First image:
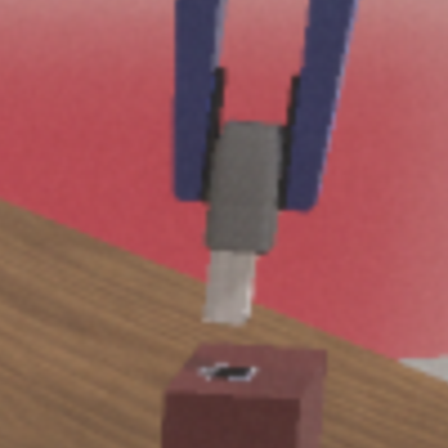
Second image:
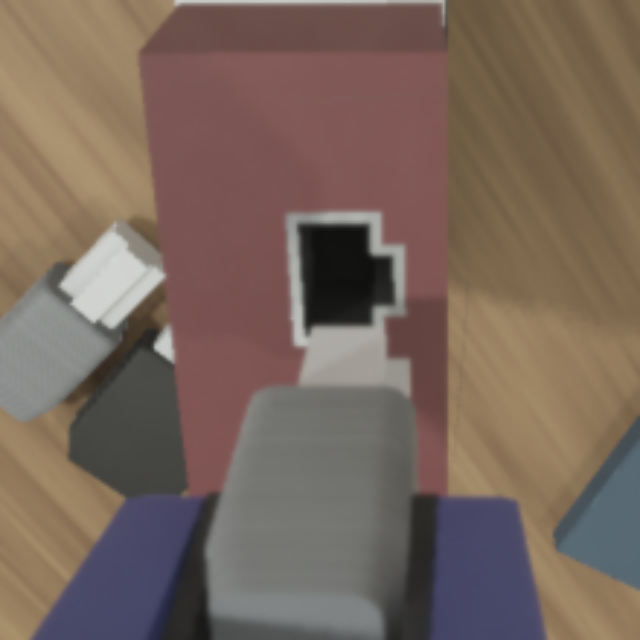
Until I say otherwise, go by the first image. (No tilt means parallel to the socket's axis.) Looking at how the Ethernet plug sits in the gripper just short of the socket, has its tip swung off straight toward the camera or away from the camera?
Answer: Its tip has swung 2.3° toward the camera.
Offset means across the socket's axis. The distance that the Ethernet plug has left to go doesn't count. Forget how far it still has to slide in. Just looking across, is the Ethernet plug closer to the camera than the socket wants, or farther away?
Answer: farther away
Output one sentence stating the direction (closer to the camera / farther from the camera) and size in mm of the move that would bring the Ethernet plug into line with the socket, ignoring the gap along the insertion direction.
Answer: Move it 6 mm closer to the camera.
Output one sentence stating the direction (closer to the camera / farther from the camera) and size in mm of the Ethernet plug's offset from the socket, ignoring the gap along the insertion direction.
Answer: The Ethernet plug is 6 mm farther from the camera.
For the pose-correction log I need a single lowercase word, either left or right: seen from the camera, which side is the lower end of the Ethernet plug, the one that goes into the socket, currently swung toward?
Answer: left
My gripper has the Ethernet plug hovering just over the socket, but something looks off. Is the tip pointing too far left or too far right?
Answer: Too far left.
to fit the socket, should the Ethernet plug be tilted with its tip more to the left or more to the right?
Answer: right
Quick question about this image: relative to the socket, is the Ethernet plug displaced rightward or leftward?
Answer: It's displaced leftward.
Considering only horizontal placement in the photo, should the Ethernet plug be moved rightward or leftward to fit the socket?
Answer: It should be moved rightward.
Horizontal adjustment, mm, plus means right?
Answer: 1 mm
